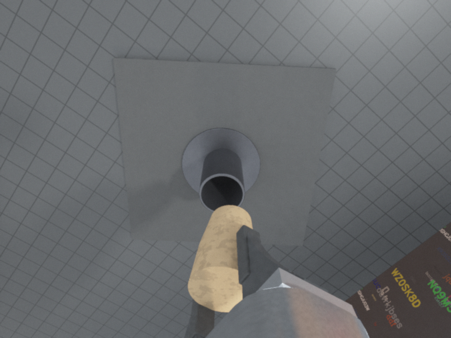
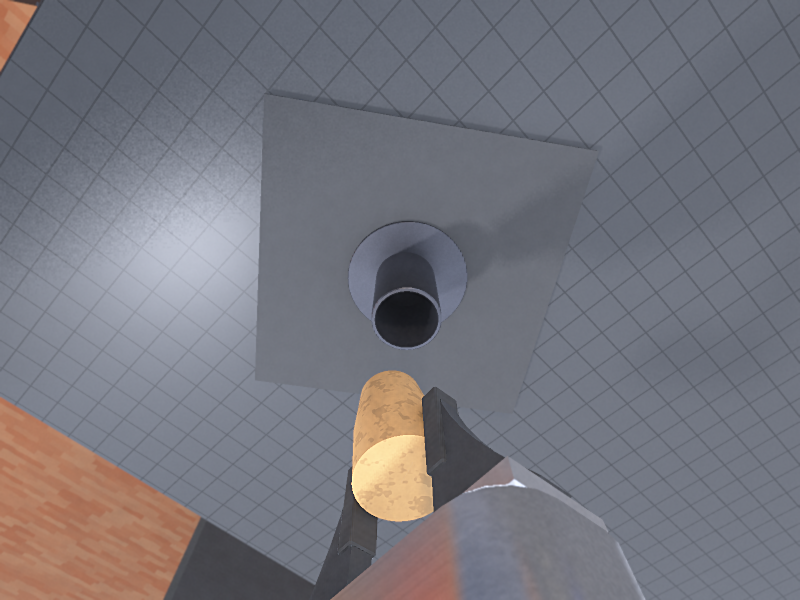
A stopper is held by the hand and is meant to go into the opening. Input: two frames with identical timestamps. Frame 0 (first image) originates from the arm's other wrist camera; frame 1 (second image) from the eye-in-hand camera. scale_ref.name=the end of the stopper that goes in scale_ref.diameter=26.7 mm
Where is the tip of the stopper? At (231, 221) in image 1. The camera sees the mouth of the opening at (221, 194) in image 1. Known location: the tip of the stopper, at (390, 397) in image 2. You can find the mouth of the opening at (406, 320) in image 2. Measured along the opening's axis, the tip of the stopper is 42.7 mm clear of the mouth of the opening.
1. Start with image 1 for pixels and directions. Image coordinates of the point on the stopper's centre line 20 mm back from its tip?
(227, 250)
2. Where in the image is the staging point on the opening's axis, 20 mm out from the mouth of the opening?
(221, 211)
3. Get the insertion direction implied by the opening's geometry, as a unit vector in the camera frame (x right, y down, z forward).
[0.00, -0.43, 0.90]
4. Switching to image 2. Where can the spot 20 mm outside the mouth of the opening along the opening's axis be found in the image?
(407, 344)
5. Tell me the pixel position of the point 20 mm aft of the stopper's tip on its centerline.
(396, 430)
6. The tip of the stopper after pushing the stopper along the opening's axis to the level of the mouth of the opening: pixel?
(392, 336)
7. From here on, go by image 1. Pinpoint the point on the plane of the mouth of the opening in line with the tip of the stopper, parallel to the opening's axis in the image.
(229, 182)
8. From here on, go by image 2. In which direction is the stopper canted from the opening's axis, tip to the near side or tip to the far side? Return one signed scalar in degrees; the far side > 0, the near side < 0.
6
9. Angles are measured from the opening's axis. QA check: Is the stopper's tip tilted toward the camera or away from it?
The tip is tilted 6° away from the camera.
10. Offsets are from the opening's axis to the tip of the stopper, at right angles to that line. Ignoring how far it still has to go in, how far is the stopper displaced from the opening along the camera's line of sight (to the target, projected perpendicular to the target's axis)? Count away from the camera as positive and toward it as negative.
+8.2 mm
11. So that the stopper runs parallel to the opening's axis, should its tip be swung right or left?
right
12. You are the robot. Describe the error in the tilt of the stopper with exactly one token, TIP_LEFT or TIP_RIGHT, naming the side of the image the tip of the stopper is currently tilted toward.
TIP_LEFT
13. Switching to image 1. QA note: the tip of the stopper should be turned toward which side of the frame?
Left
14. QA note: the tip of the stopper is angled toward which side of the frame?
Right
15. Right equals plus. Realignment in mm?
-5.2 mm
